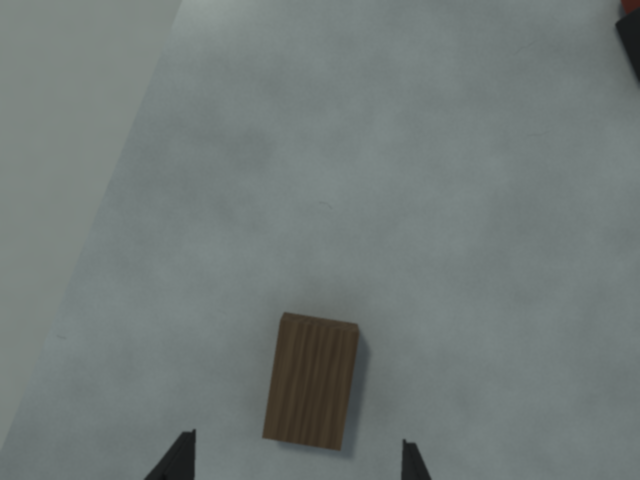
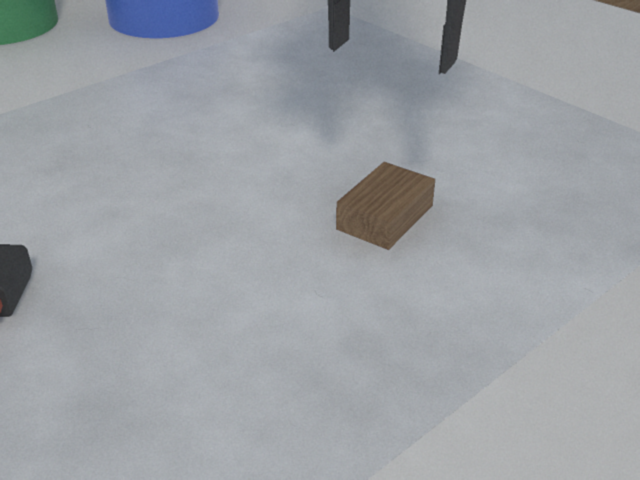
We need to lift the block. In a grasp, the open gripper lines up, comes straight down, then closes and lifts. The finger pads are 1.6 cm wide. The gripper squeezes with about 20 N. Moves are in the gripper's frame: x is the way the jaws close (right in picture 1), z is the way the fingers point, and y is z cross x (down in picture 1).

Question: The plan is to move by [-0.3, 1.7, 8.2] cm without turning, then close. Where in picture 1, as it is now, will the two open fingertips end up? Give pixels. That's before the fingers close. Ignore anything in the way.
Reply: [241, 406] and [365, 412]

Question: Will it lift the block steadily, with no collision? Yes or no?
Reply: Yes
